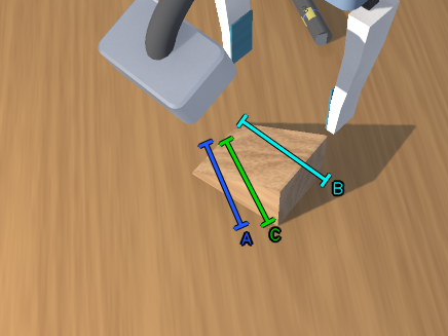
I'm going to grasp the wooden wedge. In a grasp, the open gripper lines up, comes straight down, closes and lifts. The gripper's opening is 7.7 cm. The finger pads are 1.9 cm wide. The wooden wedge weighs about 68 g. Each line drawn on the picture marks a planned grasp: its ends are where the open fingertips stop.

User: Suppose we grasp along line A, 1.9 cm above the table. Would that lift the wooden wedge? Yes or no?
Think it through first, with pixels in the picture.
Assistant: Open fingertips: (205, 143) and (241, 225)
Way in: clear.
The fingers overlap it by 0.7 cm from their tips.
They meet a corner or a slope.
That's too steep for friction to hold.
Answer: No
